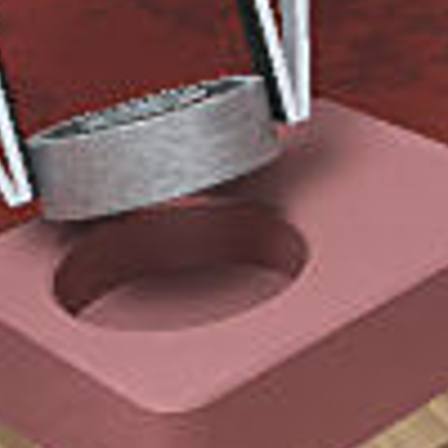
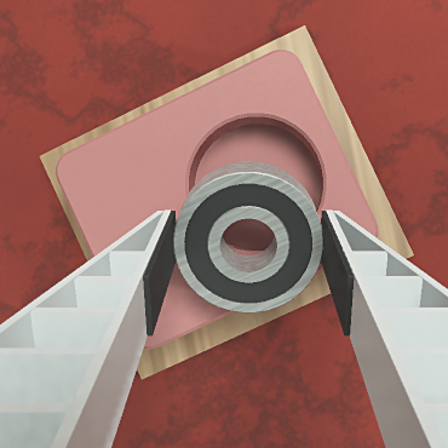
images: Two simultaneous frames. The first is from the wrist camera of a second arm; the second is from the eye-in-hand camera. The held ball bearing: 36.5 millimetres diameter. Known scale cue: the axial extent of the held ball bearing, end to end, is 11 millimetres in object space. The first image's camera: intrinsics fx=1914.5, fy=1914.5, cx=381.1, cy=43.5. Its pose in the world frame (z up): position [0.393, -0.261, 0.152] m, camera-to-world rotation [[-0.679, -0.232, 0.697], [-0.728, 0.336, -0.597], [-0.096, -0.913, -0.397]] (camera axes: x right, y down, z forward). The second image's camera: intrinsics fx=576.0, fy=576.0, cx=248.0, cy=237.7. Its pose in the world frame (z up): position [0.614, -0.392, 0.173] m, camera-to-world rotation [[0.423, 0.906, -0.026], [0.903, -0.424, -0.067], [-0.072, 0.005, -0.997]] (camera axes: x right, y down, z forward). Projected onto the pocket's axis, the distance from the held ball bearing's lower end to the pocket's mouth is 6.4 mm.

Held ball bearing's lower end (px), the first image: (164, 181)
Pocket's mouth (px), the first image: (179, 260)
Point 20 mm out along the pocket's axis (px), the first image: (159, 135)
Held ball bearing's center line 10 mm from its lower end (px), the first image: (146, 117)
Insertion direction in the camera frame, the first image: [0.10, 0.91, 0.40]
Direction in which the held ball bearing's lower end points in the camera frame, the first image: [0.26, 0.96, 0.09]
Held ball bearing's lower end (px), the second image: (248, 230)
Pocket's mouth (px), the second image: (255, 183)
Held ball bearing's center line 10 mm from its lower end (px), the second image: (248, 243)
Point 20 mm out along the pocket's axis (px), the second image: (250, 176)
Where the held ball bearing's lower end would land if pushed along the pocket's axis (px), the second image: (250, 230)
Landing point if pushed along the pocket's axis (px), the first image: (170, 219)
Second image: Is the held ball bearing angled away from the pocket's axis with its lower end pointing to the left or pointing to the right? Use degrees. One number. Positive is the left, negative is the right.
+4
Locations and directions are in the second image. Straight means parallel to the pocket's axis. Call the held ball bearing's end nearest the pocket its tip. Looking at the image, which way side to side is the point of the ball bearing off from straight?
Left
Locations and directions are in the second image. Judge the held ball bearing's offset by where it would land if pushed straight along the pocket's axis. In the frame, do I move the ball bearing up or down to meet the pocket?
up
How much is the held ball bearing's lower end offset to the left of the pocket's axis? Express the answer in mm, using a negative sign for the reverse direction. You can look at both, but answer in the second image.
+1.3
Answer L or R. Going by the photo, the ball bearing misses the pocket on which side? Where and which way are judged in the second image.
L
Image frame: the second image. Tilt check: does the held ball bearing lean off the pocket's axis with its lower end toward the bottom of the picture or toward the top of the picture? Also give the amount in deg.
Up, 20°
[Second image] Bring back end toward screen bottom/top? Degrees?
Toward screen top, 20°
